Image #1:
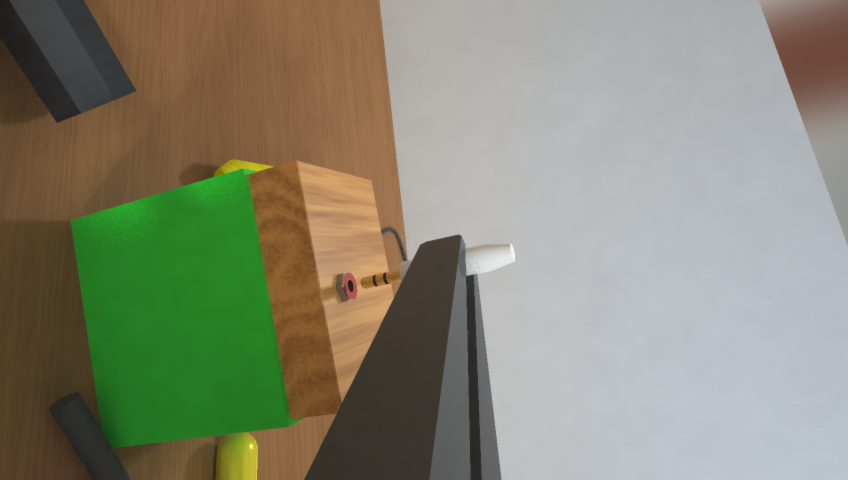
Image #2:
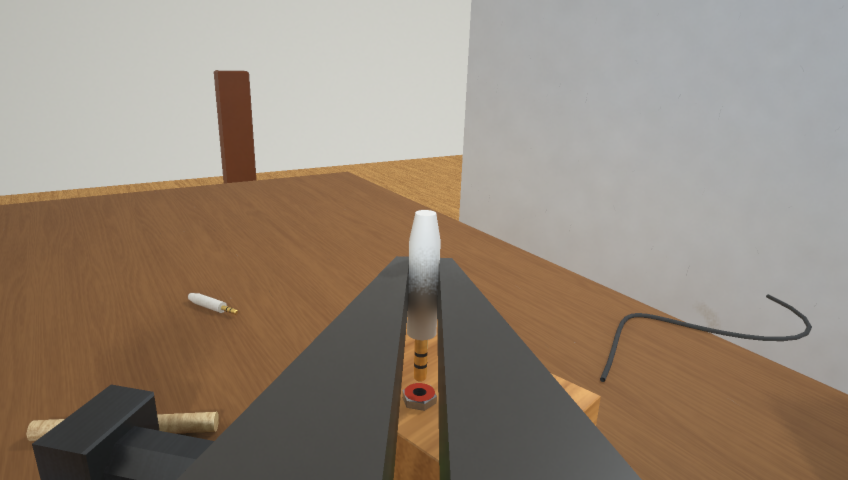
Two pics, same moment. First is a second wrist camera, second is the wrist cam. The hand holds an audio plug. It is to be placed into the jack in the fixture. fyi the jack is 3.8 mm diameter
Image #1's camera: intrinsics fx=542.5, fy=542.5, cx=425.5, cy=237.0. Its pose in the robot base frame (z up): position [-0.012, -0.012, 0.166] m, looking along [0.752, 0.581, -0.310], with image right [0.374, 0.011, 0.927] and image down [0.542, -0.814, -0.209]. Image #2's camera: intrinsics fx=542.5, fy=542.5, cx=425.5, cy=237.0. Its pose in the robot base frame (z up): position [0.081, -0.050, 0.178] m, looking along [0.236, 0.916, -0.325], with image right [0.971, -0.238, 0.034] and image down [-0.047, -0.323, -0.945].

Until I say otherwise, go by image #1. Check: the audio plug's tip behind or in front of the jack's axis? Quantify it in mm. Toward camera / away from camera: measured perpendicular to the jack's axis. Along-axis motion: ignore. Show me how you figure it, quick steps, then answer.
Image #1: tip at (362, 283), jack at (350, 286)
Image #2: tip at (420, 378), jack at (419, 392)
Let g be the gap along the axis, d the offset away from image #1's camera, and s the offset downward in image #1
s ≈ -0.1 mm
In image #1 it looks 3.7 mm out along the axis: 0.89 g + 0.45 d = 3.7
In image #2 it looks 0.0 mm across the axis (right is positive): 0.66 d + 0.75 s = 0.0
Solving: g = 4.1 mm, d = 0.1 mm
Answer: Behind, 0.1 mm
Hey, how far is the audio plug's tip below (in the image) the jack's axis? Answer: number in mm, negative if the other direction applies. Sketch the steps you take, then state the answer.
Tip at (362, 283), jack at (350, 286)
Gap along the axis ≈ 4.1 mm
Pushed straight in, it lands at (350, 285)
Its miss has a component of 0.2 px toward the top of the picture
Scale that way ≈ 3.28 px/mm
Offset = 0.2 / 3.28 = 0.1 mm
Answer: -0.1
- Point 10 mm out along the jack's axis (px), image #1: (380, 279)
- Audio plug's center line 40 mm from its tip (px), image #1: (489, 257)
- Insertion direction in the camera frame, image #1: [-0.93, 0.21, 0.31]
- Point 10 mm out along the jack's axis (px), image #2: (420, 360)
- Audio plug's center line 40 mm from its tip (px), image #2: (424, 238)
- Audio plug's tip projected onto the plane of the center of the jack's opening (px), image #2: (419, 391)
